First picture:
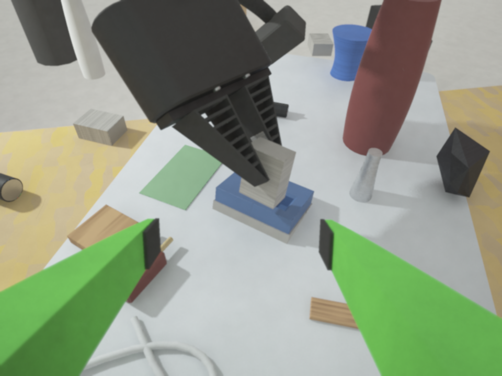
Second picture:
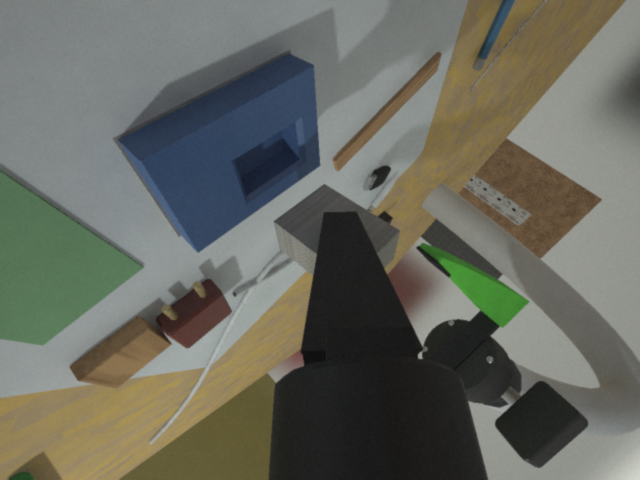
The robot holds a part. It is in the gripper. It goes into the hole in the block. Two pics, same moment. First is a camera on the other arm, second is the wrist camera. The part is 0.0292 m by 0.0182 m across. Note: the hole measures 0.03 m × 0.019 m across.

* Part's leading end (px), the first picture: (261, 195)
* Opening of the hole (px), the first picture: (273, 195)
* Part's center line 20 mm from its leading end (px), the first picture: (266, 173)
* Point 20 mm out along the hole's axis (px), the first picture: (276, 175)
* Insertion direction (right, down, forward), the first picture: [-0.11, 0.80, 0.59]
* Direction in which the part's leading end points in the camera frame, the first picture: [-0.15, 0.80, 0.58]
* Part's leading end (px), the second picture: (301, 216)
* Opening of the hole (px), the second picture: (273, 161)
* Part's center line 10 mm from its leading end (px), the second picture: (317, 227)
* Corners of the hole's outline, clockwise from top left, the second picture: (237, 162), (298, 123), (303, 161), (249, 198)
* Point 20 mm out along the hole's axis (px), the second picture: (307, 185)
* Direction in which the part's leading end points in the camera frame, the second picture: [-0.72, -0.53, 0.46]
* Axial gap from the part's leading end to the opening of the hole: 14 mm
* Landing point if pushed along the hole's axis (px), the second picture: (280, 200)
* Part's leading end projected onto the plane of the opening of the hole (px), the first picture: (259, 209)
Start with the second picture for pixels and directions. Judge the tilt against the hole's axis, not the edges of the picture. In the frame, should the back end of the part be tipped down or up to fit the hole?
down
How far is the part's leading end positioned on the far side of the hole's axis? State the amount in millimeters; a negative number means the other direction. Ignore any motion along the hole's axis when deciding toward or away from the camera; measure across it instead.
19
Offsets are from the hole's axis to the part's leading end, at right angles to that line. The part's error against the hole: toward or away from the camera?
Away
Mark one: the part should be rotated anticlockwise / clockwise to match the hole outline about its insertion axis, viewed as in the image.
anticlockwise
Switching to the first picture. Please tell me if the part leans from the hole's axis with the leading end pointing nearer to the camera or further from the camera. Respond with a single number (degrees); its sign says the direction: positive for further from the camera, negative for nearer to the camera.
-1
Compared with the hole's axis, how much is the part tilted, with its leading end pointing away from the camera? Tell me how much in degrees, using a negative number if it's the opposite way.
-1
